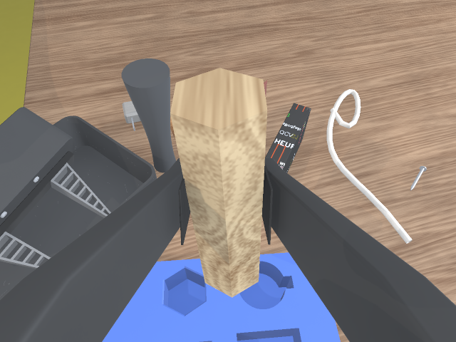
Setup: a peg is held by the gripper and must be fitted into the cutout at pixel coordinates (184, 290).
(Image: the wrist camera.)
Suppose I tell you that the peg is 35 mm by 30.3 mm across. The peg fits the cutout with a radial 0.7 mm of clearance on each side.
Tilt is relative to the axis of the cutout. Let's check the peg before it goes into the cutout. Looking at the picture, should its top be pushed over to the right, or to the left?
Right

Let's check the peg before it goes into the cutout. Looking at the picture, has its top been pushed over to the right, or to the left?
Left

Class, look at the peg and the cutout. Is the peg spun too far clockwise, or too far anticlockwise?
clockwise

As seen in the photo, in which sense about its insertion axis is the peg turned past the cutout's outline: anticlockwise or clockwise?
clockwise

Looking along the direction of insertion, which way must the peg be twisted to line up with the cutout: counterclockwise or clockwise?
counterclockwise

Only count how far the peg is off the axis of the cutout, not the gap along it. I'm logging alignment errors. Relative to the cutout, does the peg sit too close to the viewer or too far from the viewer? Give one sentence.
It sits too close to the viewer.

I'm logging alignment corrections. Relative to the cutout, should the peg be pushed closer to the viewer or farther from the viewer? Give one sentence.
It should be pushed farther from the viewer.

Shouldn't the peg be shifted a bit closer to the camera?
No

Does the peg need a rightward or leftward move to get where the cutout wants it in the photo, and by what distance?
Leftward, 33 mm

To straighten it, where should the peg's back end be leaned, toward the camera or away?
It should be leaned toward the camera.
